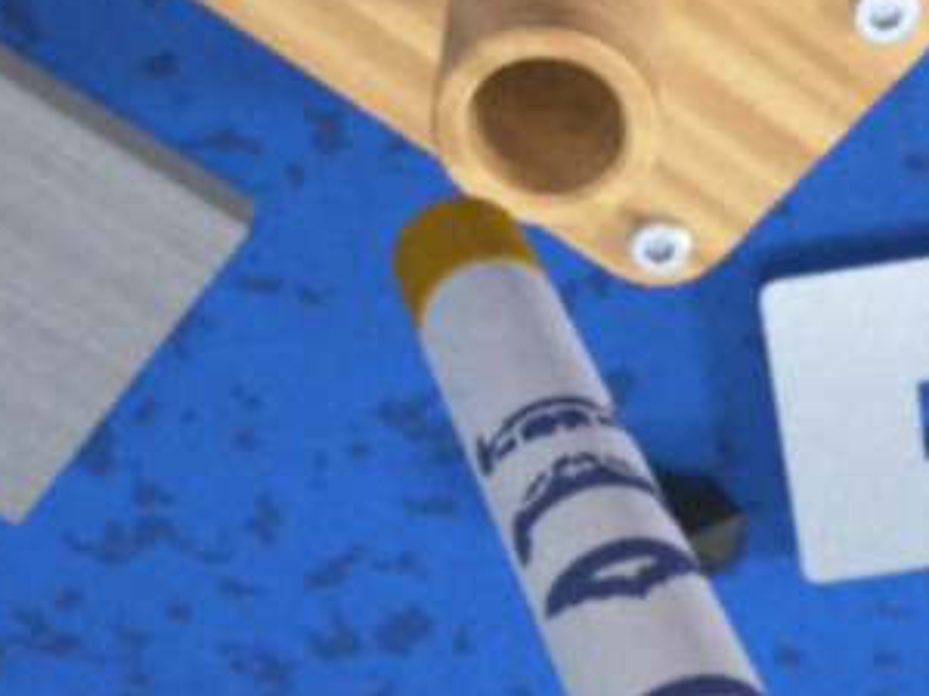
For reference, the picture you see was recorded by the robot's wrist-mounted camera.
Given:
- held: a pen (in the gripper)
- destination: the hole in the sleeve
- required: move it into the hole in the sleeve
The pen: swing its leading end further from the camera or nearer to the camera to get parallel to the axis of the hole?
nearer
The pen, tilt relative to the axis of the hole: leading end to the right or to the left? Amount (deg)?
left, 16 deg
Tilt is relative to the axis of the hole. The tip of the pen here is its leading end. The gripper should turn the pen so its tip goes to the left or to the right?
So the tip goes to the right.
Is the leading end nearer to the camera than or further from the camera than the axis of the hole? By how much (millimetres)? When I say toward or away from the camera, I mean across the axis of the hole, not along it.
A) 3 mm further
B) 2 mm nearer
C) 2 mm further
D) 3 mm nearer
A
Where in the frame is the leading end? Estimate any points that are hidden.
(456, 250)
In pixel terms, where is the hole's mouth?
(544, 131)
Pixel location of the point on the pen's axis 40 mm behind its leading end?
(615, 590)
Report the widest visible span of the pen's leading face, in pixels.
105 px
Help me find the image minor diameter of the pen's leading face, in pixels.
92 px
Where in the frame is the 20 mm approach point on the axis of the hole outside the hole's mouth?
(530, 301)
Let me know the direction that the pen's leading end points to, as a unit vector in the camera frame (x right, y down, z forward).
[-0.31, -0.55, 0.78]
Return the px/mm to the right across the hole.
14.6
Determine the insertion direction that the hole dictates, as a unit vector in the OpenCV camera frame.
[-0.02, -0.66, 0.75]
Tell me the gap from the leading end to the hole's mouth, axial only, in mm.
11 mm
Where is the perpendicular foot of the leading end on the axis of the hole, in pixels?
(537, 217)
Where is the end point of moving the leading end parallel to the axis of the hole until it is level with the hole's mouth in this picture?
(467, 164)
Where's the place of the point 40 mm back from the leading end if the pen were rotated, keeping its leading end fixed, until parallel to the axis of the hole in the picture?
(401, 674)
